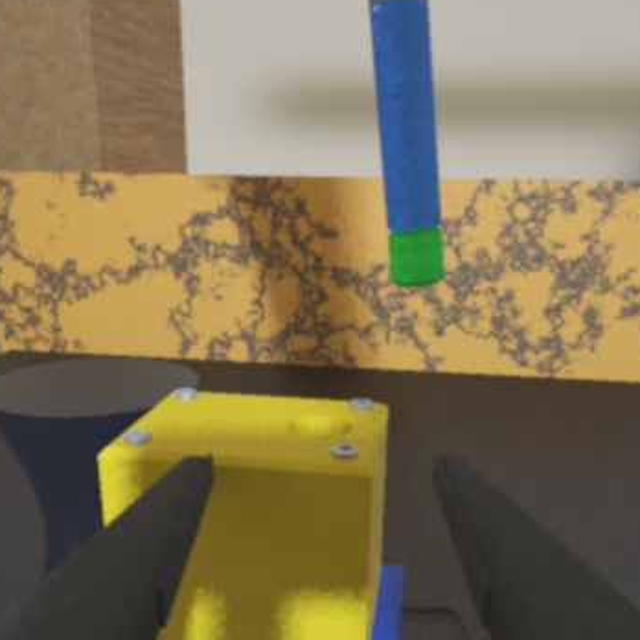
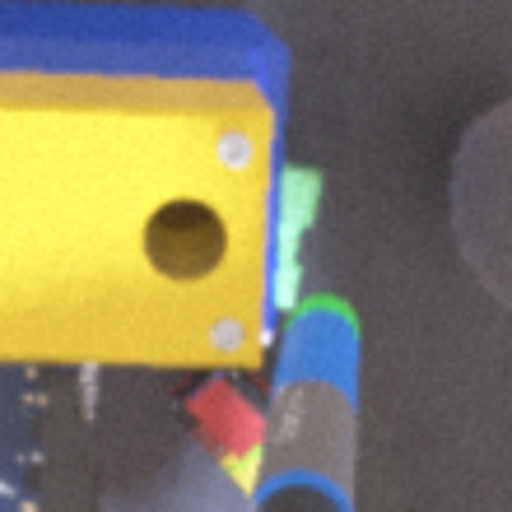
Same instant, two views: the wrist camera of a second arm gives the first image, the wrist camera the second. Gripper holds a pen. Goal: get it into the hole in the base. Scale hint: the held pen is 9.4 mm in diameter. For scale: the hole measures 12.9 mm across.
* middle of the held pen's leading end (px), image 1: [418, 284]
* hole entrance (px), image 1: [320, 427]
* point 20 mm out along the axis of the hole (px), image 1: [321, 328]
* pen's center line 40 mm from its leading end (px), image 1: [400, 33]
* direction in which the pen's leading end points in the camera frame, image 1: [0.11, 0.95, 0.29]
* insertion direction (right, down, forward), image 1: [-0.01, 0.94, 0.33]
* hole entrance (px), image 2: [184, 239]
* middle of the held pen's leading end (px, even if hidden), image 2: [322, 328]
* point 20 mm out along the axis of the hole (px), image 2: [187, 268]
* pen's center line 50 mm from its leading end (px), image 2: [309, 437]
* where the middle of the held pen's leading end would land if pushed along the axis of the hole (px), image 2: [302, 279]
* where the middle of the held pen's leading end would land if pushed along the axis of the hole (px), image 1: [409, 442]

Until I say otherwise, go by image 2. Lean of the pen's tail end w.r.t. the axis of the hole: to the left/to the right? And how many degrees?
left, 7°

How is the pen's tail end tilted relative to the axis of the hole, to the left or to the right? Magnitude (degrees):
left, 7°

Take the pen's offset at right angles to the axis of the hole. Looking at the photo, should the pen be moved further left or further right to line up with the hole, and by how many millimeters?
Further left, 17.7 mm

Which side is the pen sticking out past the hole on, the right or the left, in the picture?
right

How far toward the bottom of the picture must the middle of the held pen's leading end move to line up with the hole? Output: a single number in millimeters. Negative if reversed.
-6.3

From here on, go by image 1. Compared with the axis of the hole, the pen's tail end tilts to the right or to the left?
left

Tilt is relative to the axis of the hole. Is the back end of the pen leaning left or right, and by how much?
Left, 7°
